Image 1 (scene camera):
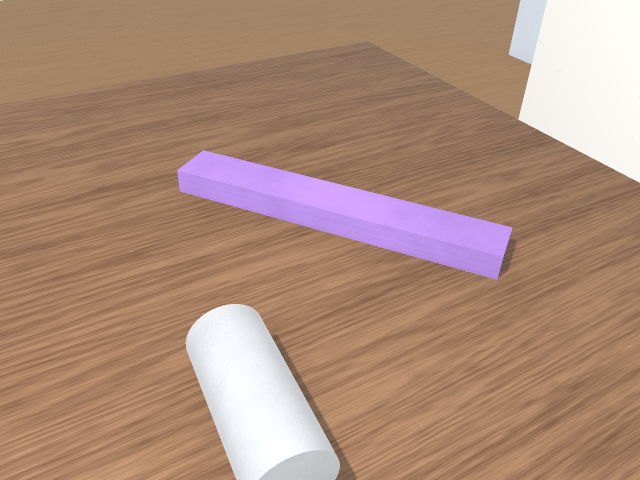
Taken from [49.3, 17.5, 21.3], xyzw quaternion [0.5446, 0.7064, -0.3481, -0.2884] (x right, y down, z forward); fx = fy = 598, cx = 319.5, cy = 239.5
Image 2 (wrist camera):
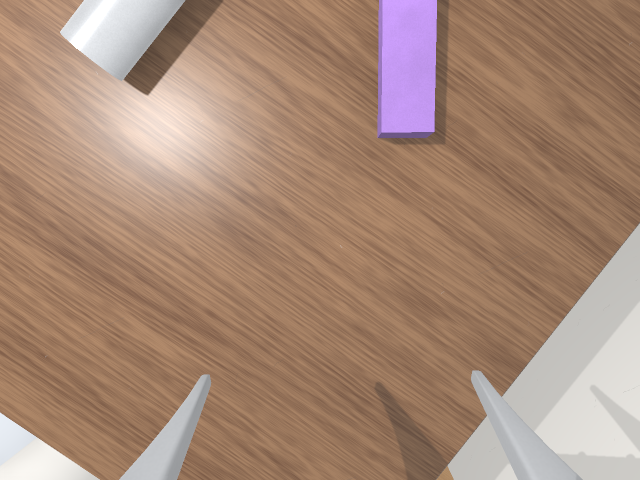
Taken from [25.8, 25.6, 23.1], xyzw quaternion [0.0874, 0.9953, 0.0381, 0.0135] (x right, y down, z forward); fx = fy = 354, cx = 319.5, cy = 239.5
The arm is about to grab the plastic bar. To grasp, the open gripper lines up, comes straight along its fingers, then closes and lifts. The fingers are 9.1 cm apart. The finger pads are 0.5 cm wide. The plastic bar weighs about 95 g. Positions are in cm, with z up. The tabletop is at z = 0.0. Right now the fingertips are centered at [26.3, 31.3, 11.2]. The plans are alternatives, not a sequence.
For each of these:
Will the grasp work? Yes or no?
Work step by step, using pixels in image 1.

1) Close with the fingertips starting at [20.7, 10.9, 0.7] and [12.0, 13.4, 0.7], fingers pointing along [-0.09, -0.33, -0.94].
Open fingertips: [317, 227] and [382, 164]
Their height above the table: 0.7 cm
Way in: clear.
The fingers overlap it by 1.0 cm from their tips.
Width at the pads: 3.1 cm
Once gripped, the pads press on it about 5° from head-on.
Weight: about 95 g
Center of mass: [334, 208]
The pads can hold that.
Answer: Yes

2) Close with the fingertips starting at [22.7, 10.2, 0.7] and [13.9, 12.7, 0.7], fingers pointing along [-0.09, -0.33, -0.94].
Open fingertips: [297, 245] and [367, 177]
Their height above the table: 0.7 cm
Way in: clear.
The fingers overlap it by 1.1 cm from their tips.
Width at the pads: 3.1 cm
Once gripped, the pads press on it about 5° from head-on.
Weight: about 95 g
Center of mass: [334, 208]
The pads can hold that.
Answer: Yes

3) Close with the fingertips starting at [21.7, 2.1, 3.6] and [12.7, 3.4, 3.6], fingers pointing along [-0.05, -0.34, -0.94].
Open fingertips: [168, 173] and [243, 113]
Their height above the table: 3.6 cm
Way in: clear.
Between the pads: nothing. They close 2.0 cm short of it.
Answer: No
